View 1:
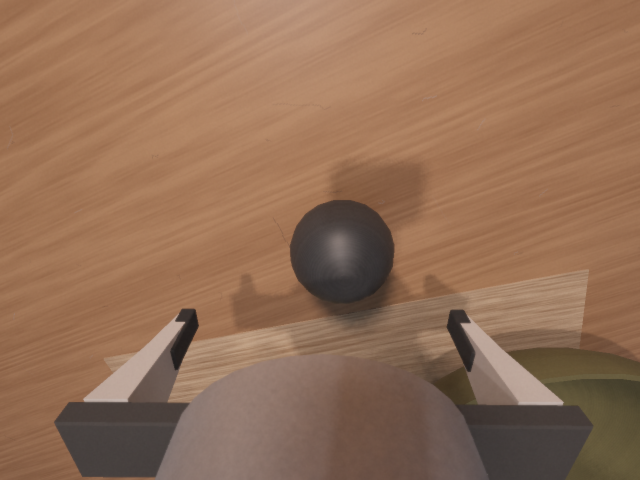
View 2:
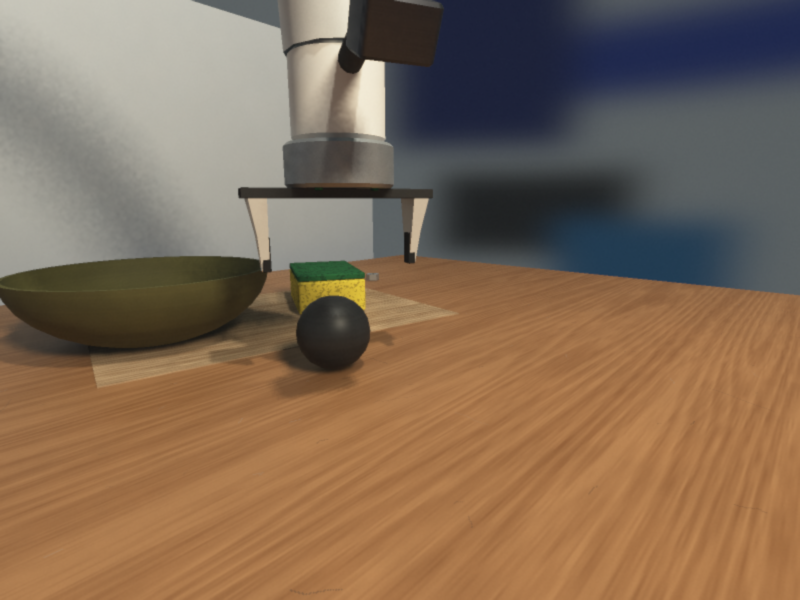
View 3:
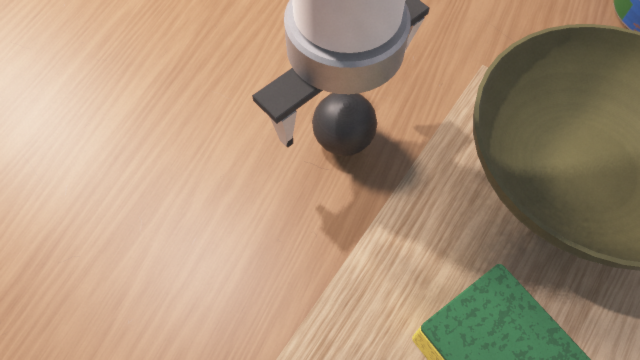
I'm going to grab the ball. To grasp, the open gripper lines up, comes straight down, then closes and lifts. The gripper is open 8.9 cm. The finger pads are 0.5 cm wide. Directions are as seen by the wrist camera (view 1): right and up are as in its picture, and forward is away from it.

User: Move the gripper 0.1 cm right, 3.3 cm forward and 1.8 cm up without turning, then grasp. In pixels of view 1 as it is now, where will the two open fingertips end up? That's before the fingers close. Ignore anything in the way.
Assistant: (225, 260) and (422, 261)

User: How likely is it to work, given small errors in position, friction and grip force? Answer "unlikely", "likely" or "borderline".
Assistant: likely
